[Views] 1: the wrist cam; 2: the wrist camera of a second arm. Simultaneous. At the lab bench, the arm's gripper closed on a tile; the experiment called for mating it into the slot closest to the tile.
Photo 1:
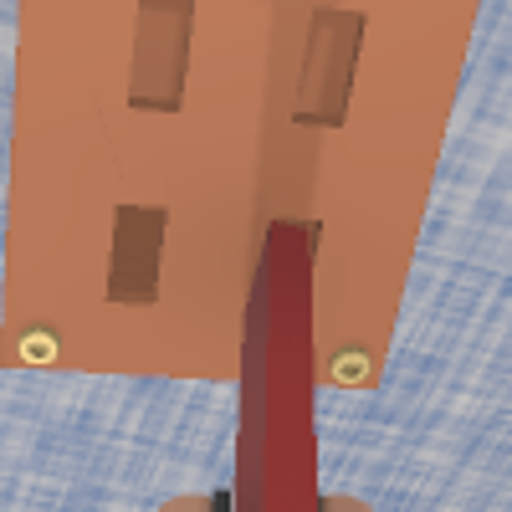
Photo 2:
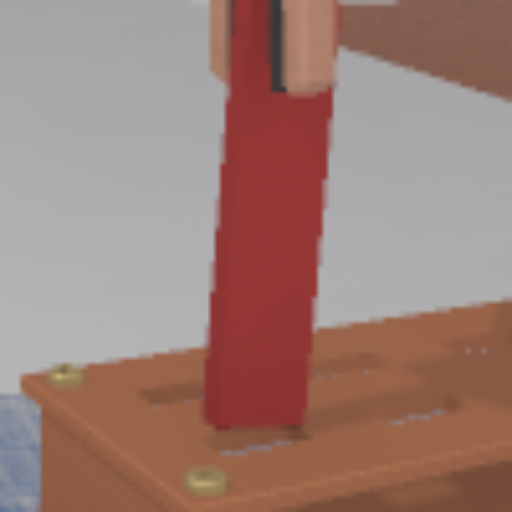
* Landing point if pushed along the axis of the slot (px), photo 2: (252, 433)

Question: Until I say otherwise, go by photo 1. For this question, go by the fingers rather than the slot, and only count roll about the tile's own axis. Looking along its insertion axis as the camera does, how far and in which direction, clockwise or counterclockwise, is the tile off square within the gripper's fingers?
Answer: It's 14° clockwise off square in the fingers.

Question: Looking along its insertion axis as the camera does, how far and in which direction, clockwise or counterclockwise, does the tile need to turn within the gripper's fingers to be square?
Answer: It needs to turn 14° counterclockwise in the fingers.

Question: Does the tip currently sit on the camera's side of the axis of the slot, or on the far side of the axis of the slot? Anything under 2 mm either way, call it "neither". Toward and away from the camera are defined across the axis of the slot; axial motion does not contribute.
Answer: neither
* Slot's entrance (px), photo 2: (256, 439)
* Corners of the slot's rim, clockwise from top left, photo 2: (199, 439), (289, 422), (313, 438), (222, 455)
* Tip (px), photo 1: (276, 271)
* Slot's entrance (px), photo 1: (288, 267)
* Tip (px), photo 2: (252, 423)

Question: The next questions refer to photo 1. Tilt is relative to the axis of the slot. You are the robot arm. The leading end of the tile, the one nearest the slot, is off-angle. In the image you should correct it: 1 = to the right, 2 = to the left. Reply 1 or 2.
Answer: 2

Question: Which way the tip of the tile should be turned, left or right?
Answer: It should be turned to the left.
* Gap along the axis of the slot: 1.7 mm
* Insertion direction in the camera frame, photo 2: [-0.05, 0.94, 0.35]
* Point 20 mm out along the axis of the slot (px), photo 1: (305, 356)
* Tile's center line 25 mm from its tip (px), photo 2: (266, 264)

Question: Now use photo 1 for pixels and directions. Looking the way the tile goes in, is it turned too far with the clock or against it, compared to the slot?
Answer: With it

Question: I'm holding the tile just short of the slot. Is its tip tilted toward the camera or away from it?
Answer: Away from the camera.
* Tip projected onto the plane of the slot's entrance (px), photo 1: (275, 264)
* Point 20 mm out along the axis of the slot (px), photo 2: (264, 316)
